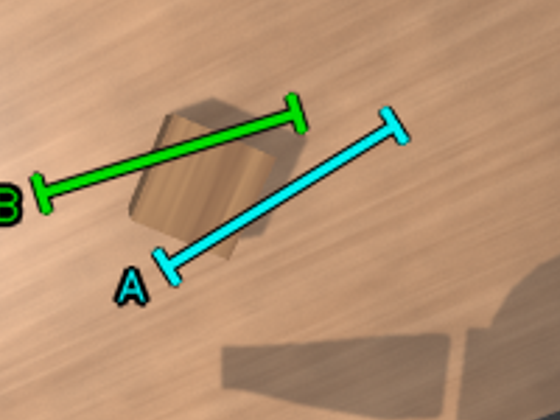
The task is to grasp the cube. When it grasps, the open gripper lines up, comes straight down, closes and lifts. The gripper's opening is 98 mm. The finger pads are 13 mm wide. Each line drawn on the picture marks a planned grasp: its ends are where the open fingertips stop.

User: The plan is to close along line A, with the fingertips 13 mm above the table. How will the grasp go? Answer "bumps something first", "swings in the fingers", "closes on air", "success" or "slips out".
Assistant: slips out
